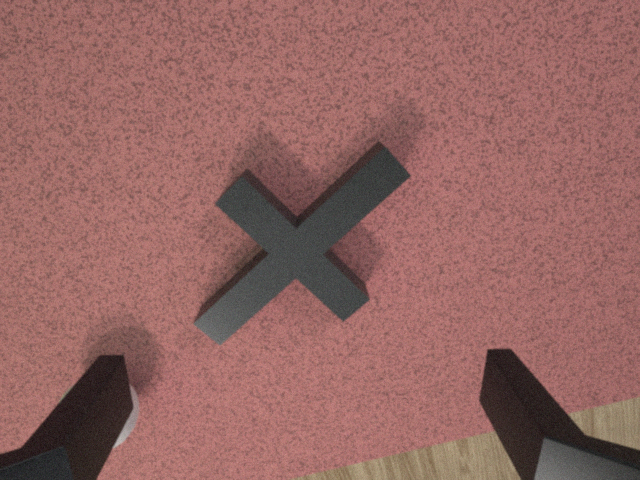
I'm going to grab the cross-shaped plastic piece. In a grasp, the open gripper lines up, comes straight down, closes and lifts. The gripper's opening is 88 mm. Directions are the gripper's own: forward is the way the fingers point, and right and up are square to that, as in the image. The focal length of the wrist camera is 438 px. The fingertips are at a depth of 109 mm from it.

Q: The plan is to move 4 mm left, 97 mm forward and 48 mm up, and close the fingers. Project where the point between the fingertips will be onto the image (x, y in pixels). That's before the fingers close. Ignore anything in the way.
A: [297, 133]

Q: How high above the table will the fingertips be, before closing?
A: 12 mm

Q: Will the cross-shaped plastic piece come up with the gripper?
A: No.

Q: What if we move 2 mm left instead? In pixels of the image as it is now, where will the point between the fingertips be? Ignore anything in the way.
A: [299, 379]

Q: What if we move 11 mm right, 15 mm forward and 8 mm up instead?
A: [348, 318]

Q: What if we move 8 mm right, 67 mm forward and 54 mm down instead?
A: [325, 381]

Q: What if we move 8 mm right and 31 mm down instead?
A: [337, 472]

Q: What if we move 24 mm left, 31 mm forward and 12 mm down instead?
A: [234, 350]

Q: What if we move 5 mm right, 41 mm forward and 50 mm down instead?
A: [322, 417]
